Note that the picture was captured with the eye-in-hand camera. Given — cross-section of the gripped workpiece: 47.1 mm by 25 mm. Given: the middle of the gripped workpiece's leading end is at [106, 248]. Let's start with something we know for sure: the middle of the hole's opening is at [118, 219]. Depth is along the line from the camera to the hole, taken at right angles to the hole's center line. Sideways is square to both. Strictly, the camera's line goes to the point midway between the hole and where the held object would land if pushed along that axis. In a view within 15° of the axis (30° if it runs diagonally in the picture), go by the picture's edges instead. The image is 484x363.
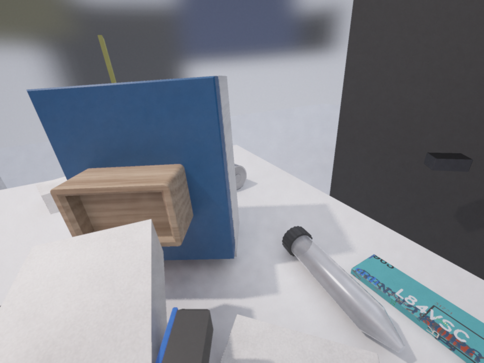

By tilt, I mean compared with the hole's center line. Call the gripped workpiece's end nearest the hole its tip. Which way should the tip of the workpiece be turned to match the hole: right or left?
Right

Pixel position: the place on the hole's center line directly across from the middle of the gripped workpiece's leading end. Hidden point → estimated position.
[103, 236]

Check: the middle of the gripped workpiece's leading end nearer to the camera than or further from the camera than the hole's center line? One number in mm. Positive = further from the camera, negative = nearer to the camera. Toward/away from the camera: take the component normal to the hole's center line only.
6.0

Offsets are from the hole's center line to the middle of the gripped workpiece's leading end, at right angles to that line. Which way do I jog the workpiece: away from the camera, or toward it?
toward

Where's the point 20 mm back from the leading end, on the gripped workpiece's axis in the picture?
[98, 288]

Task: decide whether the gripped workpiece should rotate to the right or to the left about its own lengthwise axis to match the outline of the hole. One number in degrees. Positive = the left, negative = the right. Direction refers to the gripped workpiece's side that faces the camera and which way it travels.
1

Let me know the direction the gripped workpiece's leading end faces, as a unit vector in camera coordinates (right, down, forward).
[-0.32, -0.56, 0.76]

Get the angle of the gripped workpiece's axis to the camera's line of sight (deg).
50

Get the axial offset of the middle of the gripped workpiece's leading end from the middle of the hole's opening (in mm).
13.2

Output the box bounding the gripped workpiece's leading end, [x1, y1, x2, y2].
[32, 218, 163, 278]

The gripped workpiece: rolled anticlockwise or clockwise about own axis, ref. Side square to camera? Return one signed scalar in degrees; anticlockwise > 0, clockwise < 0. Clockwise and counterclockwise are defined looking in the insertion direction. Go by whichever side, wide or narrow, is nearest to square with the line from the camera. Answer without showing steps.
26

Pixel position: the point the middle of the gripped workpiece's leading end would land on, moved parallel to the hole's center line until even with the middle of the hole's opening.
[121, 231]
